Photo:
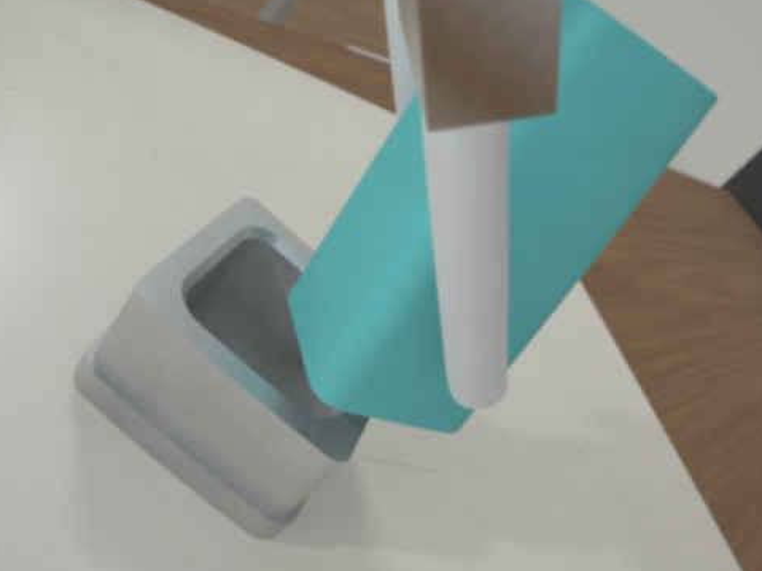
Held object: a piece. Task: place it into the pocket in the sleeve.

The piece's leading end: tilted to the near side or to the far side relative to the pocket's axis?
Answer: Near side
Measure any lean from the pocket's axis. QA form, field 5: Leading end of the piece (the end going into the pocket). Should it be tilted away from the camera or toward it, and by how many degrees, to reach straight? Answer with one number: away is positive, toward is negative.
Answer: 4.9°
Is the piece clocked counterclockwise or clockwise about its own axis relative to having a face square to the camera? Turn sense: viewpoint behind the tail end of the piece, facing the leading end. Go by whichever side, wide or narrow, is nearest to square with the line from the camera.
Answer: Counterclockwise
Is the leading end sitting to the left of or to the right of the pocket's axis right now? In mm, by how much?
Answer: Right, 20.6 mm
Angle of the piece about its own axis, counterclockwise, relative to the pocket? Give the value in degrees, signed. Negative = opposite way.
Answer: 31.9
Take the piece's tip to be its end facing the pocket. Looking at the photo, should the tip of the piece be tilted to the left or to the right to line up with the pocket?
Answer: To the left.
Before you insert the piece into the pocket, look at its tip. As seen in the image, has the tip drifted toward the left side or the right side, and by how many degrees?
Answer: The right side, 8.3 degrees
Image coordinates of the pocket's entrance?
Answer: (288, 315)
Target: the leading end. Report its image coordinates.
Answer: (371, 362)
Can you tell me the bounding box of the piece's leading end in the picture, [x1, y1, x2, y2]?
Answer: [285, 288, 463, 437]
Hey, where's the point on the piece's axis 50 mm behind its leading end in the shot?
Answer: (500, 181)
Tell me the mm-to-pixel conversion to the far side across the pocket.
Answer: 2.7
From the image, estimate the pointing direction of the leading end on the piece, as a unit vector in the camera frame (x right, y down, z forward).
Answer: [-0.56, 0.77, 0.31]
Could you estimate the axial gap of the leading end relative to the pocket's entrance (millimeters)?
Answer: 5.7 mm
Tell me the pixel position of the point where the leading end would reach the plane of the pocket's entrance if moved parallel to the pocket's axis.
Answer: (357, 377)
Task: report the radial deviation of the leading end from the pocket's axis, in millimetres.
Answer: 20.6 mm
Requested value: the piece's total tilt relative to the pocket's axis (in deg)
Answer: 9.7°
